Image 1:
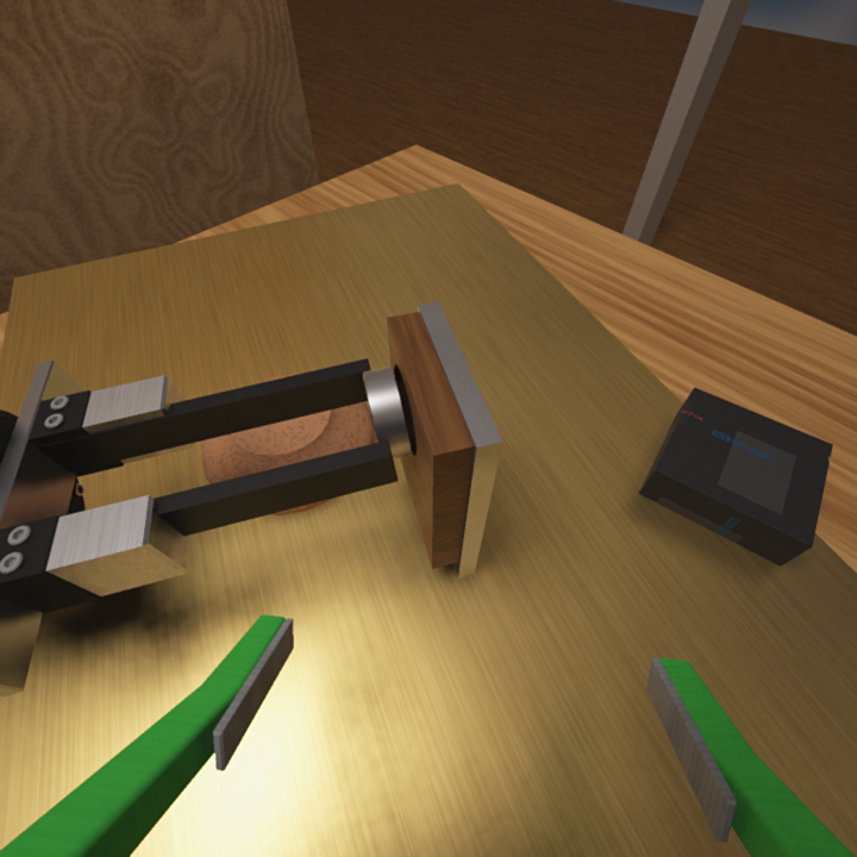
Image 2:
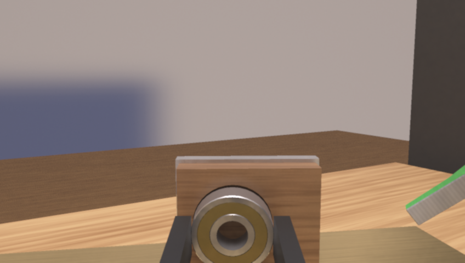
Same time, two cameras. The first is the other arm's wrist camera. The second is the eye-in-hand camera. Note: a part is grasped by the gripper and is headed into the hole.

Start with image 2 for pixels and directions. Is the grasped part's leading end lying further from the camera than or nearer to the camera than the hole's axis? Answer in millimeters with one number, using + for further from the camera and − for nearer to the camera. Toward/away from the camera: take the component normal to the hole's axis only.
0
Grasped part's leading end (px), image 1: [400, 411]
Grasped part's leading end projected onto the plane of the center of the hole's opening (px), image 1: [404, 410]
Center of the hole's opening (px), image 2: [232, 223]
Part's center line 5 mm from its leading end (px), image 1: [386, 414]

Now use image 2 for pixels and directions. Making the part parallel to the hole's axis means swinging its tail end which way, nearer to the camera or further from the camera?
Nearer

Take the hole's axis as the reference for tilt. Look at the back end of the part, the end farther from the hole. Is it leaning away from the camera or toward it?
Away
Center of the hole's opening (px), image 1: [404, 410]
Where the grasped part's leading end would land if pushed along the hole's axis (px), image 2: [232, 223]
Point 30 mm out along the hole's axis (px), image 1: [317, 428]
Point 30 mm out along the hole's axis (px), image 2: [234, 256]

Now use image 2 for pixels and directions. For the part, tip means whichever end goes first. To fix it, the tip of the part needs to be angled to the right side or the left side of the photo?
It needs to be angled to the left side.

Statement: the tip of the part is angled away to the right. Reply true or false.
true
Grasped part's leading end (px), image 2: [232, 224]

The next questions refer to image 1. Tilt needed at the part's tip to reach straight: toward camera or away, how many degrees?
Away, 5°

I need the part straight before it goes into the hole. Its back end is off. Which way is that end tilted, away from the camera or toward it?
Away from the camera.

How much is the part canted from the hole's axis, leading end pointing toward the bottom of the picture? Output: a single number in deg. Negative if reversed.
-1
